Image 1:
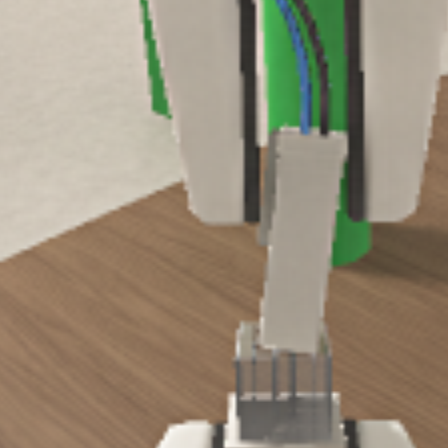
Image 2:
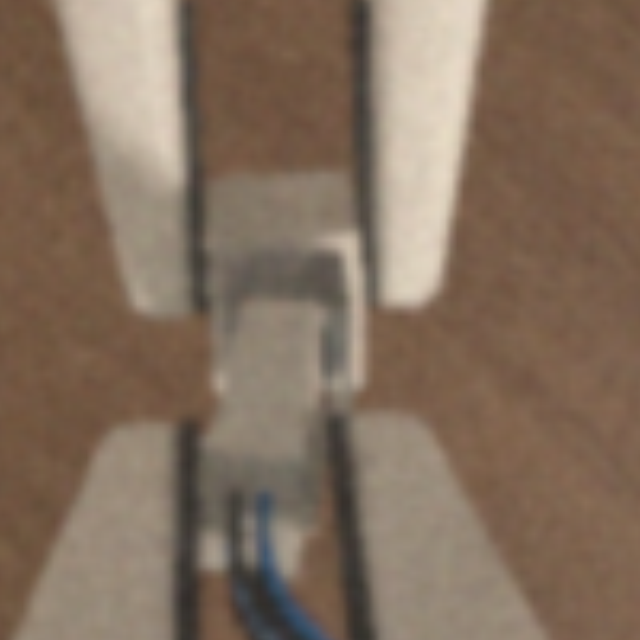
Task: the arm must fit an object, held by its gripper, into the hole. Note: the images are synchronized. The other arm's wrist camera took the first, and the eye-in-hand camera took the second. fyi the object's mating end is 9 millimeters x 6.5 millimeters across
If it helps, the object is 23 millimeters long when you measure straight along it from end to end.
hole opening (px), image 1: [283, 337]
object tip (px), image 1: [289, 339]
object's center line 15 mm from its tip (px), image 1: [306, 207]
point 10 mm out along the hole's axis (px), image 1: [281, 253]
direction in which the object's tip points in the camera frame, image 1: [-0.11, 0.94, 0.32]
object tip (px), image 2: [281, 345]
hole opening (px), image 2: [290, 376]
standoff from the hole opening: 1.0 mm
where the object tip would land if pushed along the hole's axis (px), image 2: [280, 339]
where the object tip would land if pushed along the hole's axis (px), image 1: [289, 347]

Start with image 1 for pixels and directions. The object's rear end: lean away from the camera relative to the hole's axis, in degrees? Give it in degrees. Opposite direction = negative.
0.2

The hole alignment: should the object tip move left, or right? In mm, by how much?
0.7 mm left

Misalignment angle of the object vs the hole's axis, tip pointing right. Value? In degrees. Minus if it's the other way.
-7.7

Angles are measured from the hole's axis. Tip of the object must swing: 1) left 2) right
2

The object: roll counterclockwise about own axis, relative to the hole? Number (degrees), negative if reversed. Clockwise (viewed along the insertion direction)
-4.0

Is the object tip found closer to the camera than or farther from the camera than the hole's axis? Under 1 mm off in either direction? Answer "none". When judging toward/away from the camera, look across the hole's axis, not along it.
closer

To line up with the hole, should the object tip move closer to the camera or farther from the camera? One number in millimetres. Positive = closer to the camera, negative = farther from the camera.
-3.7

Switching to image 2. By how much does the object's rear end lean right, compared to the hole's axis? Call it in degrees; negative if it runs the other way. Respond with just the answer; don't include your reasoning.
-7.7

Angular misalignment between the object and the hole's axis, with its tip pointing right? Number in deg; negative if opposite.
7.7
